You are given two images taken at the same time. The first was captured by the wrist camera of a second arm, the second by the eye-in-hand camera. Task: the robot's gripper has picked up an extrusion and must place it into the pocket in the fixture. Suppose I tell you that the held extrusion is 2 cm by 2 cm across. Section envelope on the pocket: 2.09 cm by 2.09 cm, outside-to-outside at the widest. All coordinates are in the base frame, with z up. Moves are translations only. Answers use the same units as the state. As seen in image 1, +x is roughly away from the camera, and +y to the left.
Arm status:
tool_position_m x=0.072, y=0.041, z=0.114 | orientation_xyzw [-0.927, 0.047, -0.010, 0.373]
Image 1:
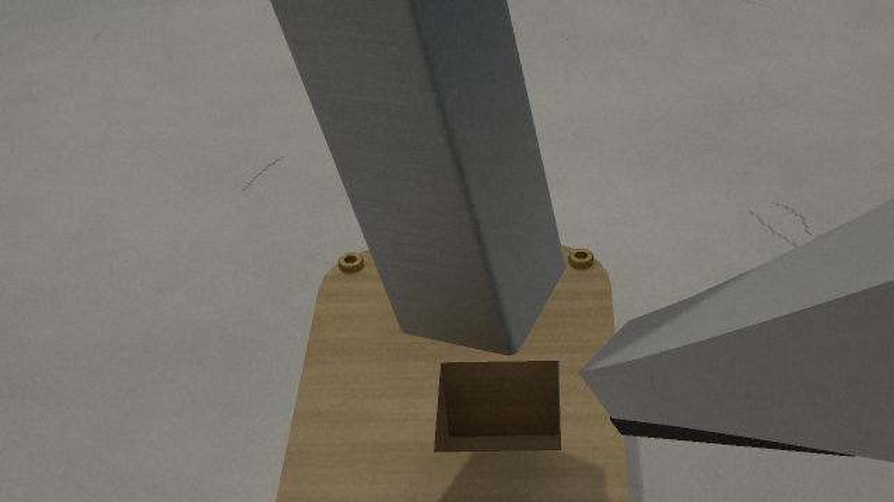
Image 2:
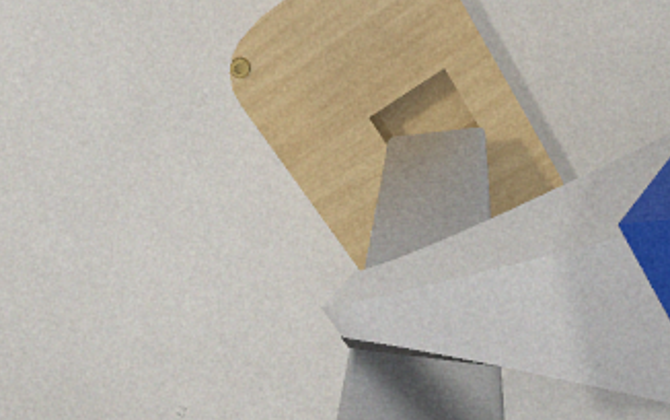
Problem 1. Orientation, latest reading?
[-0.927, 0.047, -0.010, 0.373]
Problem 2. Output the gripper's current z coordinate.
0.114
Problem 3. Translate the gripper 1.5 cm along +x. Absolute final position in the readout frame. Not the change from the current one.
x=0.087, y=0.041, z=0.114
